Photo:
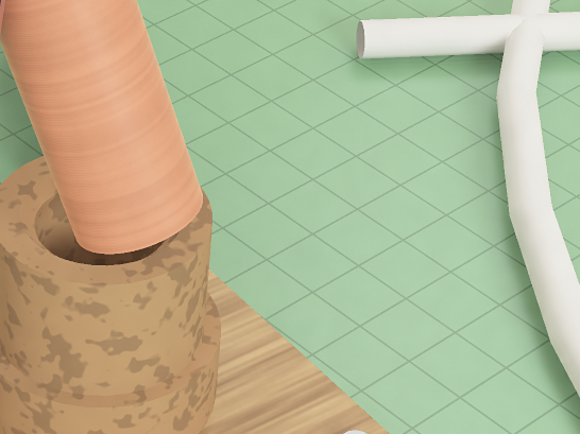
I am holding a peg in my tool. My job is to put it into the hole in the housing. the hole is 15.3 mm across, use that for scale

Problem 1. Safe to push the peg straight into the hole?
No. Swing the peg's upper end 19.6° to the right and 8.5° toward the viewer, pivoting on its bottom. Move the peg 4.1 mm to the left and 12.2 mm away from the viewer. Then slide it straight in.
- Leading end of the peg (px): (138, 215)
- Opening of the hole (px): (101, 213)
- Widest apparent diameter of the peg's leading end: 134 px
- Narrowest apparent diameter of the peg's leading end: 63 px
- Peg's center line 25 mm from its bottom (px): (62, 5)
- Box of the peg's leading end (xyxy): [75, 178, 203, 253]
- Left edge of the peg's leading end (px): (75, 232)
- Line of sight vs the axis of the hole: 51.8°
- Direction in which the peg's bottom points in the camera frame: [0.31, 0.78, 0.54]
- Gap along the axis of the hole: 9.5 mm
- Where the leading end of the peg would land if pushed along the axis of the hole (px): (135, 283)
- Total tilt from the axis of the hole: 21.3°
